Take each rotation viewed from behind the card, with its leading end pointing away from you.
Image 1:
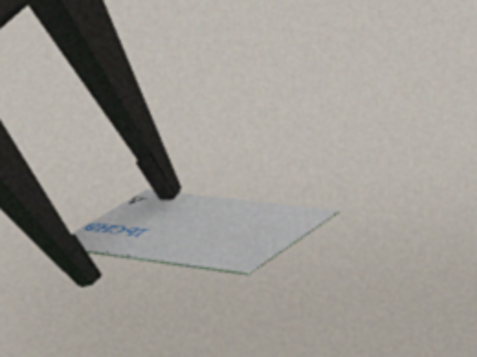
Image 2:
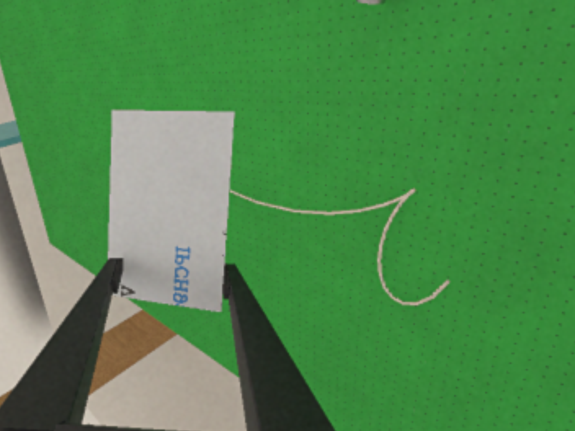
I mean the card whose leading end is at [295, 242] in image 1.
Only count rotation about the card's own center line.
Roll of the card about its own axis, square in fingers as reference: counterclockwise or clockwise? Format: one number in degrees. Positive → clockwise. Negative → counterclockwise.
-14
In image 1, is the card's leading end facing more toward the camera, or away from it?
toward
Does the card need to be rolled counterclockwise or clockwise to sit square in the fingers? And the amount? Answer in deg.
14° clockwise
